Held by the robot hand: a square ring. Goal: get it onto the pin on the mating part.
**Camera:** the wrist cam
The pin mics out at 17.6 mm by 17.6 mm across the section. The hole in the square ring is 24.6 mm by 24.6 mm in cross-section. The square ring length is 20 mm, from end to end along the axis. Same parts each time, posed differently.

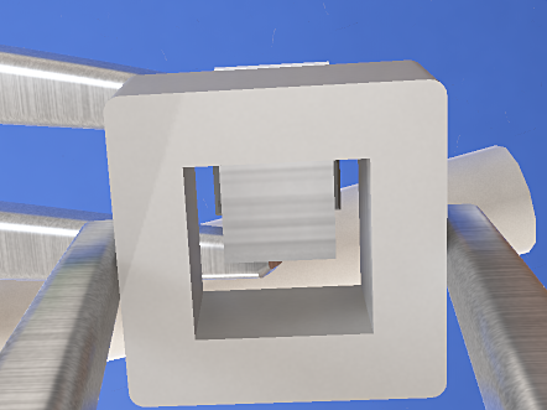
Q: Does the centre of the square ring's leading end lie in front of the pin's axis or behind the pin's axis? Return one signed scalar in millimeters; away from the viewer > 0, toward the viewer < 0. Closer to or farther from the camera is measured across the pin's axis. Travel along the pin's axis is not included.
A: 0.0
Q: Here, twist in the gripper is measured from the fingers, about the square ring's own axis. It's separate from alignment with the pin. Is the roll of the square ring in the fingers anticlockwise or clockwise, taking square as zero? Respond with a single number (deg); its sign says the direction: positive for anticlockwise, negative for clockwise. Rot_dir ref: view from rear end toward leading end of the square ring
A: 0
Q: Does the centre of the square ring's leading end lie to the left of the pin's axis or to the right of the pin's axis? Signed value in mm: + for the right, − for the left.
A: 0.0
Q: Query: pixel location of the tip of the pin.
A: [277, 207]
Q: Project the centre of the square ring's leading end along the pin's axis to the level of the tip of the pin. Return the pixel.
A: [277, 207]

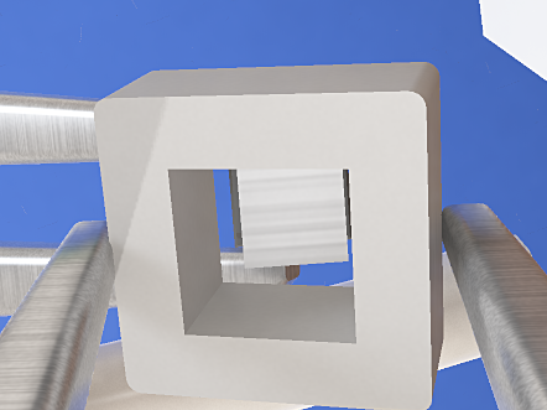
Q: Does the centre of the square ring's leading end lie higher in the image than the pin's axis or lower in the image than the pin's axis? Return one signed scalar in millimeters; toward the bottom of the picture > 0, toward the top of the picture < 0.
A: -2.9
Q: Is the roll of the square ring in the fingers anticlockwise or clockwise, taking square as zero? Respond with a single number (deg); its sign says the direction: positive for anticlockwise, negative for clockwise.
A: 1
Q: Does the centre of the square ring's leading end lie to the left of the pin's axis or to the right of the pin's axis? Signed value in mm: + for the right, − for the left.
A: -0.2
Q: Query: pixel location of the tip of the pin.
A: [292, 213]
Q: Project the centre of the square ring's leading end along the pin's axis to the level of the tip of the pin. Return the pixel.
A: [291, 196]

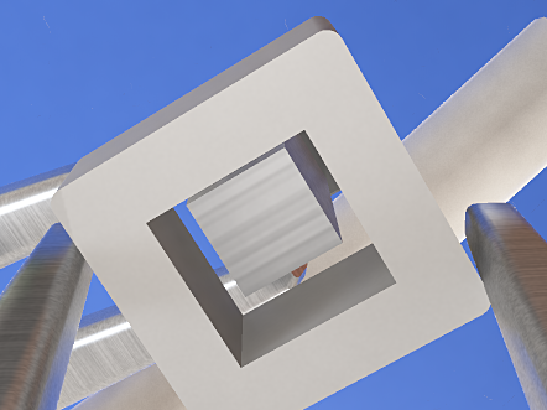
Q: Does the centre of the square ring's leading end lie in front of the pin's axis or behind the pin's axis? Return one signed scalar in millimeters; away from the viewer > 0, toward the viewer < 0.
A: -2.0
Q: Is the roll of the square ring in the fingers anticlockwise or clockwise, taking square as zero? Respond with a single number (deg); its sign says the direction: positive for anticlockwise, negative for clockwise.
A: 28
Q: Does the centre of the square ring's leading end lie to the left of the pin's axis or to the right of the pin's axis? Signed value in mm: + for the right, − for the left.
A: 0.9
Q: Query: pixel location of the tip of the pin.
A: [264, 224]
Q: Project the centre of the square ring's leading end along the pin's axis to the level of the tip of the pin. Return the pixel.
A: [269, 211]

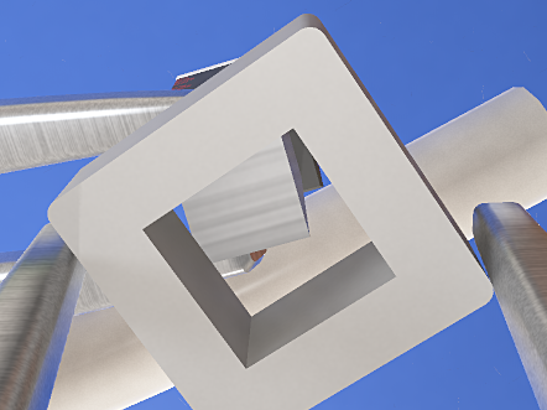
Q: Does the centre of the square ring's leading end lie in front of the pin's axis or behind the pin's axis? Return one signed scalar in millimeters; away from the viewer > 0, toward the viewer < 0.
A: 1.6
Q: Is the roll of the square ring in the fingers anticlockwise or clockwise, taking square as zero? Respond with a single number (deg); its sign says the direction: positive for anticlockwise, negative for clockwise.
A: 32
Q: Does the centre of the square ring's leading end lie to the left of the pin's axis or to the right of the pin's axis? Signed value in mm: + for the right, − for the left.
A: 5.0
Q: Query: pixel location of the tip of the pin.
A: [239, 199]
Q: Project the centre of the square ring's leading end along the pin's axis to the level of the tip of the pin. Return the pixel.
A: [271, 210]
